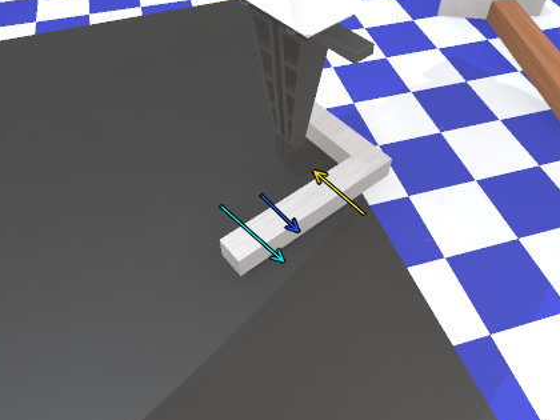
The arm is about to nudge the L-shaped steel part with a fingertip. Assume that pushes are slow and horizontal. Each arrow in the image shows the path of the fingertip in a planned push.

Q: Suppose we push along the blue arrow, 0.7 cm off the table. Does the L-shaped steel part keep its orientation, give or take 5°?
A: No
